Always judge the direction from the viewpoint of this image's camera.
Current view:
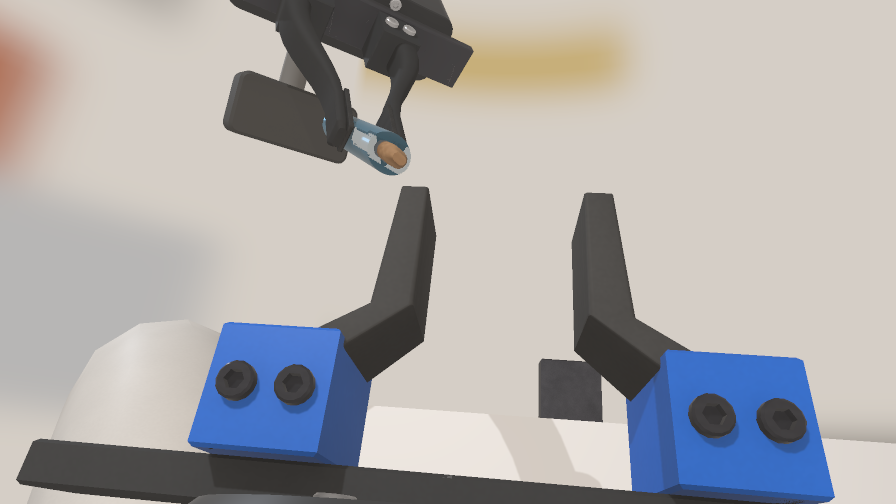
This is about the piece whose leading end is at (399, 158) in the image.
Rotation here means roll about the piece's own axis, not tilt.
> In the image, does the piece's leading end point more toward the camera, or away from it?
Toward
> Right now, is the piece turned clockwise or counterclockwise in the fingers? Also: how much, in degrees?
21.4 degrees clockwise
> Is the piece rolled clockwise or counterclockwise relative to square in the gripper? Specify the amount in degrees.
21.4 degrees clockwise
